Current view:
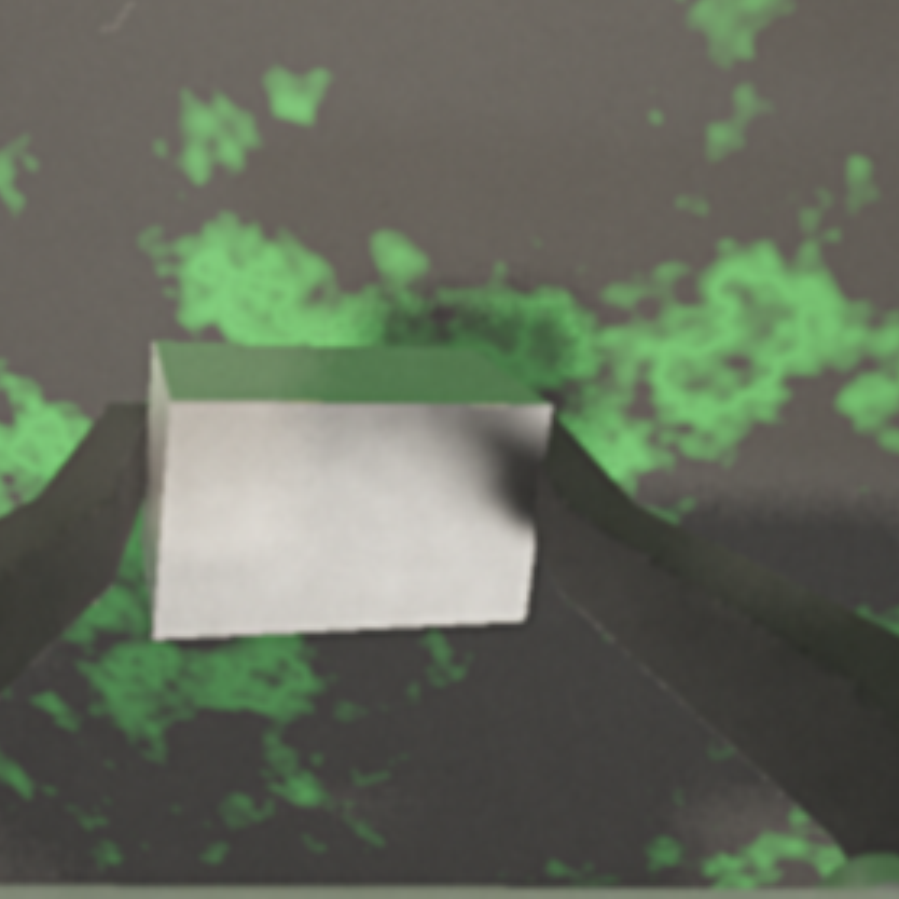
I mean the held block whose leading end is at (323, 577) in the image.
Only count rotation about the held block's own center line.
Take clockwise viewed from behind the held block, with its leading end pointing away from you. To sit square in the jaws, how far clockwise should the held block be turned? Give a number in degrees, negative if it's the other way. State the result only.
13
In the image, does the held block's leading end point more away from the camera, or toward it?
Away
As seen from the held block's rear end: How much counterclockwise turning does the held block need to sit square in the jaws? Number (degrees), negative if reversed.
-13
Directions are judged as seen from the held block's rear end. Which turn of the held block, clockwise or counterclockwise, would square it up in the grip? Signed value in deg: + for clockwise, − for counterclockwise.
13
